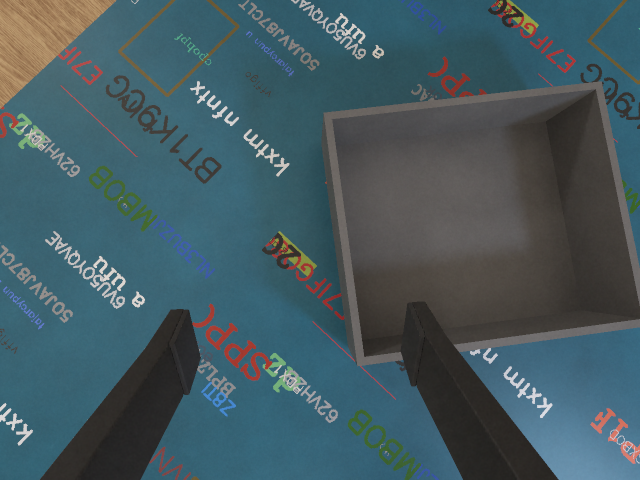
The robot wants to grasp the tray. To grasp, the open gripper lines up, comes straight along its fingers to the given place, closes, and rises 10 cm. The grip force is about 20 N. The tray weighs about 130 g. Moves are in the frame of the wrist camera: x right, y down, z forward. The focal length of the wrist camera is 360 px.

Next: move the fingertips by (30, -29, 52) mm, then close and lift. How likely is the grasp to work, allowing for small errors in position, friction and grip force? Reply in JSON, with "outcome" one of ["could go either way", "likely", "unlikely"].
{"outcome": "could go either way"}
